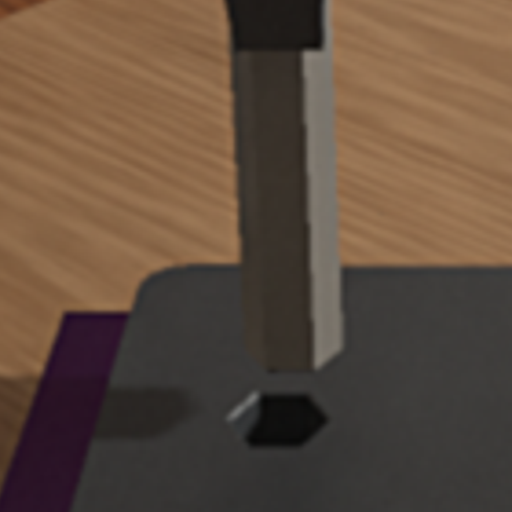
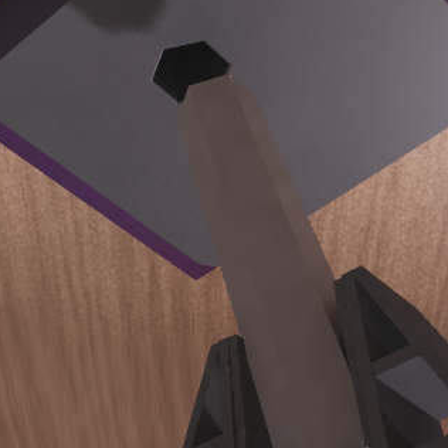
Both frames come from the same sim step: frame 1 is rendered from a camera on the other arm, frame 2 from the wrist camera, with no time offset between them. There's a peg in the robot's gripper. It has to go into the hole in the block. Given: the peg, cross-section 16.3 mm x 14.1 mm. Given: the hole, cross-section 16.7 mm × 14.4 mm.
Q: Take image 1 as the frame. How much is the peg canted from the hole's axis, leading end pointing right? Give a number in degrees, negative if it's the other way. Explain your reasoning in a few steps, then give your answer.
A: Leading end at (293, 354)
50 mm back along its center line: (281, 69)
If it were straight, that would be at (278, 83)
The difference has a component of 4.0 px right
At about 6.42 px/mm, that's 4.0 / 6.42 = 0.6 mm
Its rear end leans asin(0.6 / 50) = 1° that way, so its leading end points left
=> -1

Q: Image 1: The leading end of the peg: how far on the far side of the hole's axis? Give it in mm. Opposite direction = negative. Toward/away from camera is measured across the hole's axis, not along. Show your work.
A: Image 1: leading end at (293, 354), hole at (279, 418)
Image 2: leading end at (215, 105), hole at (190, 73)
Let g be the gap along the axis, d the offset away from image 1's camera, and s the offset to the right in image 1
s ≈ 3.0 mm
In image 1 it looks 10.3 mm out along the axis: 0.81 g + 0.59 d = 10.3
In image 2 it looks 7.1 mm out along the axis: 0.61 g - 0.52 d + 0.6 s = 7.1
Solving: g = 10.9 mm, d = 2.5 mm
=> 2.5

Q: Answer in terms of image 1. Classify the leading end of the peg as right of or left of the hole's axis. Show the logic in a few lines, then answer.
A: Leading end at (293, 354), hole at (279, 418)
Gap along the axis ≈ 10.9 mm
Pushed straight in, it lands at (296, 408)
Its miss has a component of 17.8 px right
Scale that way ≈ 5.97 px/mm
Offset = 17.8 / 5.97 = 3.0 mm
=> Right

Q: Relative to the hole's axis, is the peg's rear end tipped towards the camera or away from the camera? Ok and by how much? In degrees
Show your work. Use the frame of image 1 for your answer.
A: If it were straight, the peg would be seen about 56° from end-on
It's seen about 62° from end-on
Its rear end leans 62 - 56 = 6° away from the camera, so its leading end points towards the camera
=> 6° away
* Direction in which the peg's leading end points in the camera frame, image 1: [0.02, 0.95, 0.31]
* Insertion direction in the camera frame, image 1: [0.03, 0.91, 0.42]
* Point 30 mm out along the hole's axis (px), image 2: (205, 171)
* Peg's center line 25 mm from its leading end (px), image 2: (243, 183)
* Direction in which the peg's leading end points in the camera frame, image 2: [-0.14, -0.52, 0.85]
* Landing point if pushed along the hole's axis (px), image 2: (209, 72)

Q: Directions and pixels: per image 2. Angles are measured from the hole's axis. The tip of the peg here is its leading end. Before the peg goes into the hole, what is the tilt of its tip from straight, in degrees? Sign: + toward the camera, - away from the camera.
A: -4°

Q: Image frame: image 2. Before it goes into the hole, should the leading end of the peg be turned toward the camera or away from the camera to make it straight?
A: toward
